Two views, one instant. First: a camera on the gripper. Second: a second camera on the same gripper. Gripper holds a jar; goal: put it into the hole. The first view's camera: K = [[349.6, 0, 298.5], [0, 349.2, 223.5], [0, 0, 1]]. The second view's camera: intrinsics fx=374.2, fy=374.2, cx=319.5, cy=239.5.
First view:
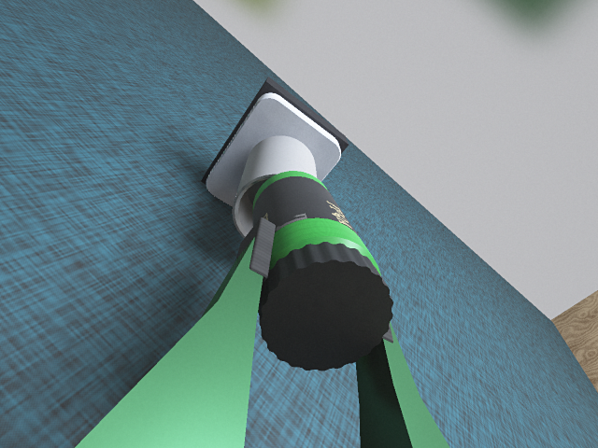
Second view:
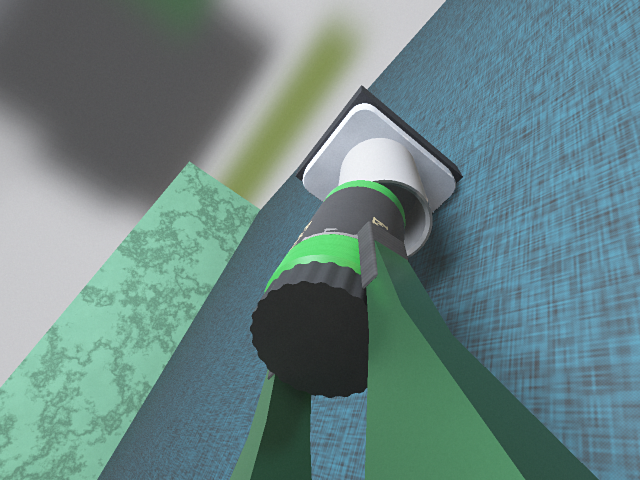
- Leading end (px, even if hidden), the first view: [292, 208]
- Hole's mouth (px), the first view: [277, 215]
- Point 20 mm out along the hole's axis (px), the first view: [275, 232]
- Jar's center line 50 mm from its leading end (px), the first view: [304, 247]
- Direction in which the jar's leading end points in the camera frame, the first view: [-0.13, -0.39, 0.91]
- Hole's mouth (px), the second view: [382, 225]
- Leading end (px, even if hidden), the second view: [362, 220]
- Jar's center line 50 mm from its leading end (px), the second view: [346, 264]
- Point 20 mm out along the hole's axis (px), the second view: [384, 243]
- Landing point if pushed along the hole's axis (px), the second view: [362, 209]
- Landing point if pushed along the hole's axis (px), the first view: [292, 197]
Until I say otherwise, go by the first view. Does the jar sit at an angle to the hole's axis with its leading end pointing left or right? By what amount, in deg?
Left, 6°
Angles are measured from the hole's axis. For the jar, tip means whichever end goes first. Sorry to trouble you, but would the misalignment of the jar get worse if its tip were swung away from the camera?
Yes
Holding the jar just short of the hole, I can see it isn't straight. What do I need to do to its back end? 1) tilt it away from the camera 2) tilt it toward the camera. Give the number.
1
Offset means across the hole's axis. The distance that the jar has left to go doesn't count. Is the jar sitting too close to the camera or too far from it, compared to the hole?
Too close
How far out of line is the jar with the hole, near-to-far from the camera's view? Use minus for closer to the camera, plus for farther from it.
-13 mm
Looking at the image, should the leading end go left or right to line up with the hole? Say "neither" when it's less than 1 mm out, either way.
Left
